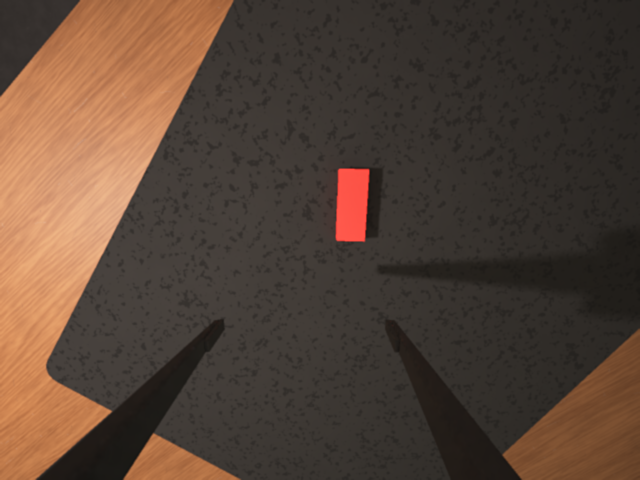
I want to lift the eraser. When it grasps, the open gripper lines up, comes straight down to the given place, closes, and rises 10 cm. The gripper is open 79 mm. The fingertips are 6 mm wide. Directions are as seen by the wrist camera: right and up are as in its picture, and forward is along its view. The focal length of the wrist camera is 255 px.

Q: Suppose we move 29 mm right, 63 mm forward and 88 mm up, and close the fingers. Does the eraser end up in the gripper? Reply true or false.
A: true
